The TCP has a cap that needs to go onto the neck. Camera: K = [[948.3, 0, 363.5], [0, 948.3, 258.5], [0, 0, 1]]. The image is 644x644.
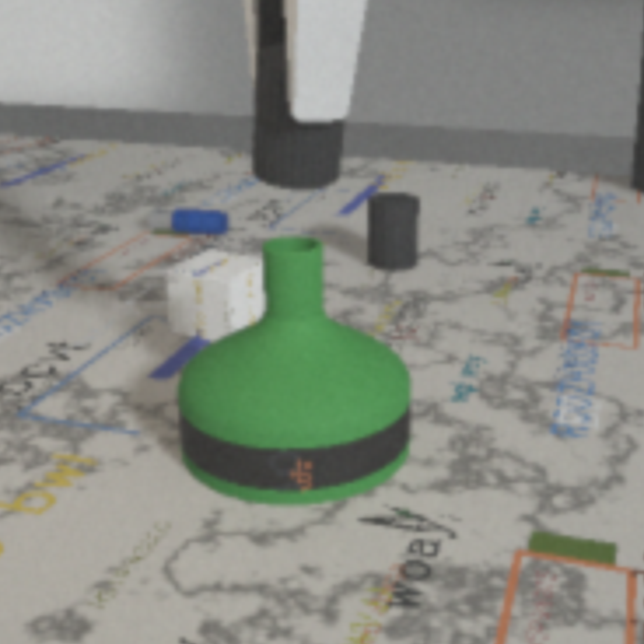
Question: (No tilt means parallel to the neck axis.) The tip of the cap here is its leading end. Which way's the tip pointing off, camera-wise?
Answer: Away from the camera.

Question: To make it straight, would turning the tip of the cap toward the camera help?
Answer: Yes
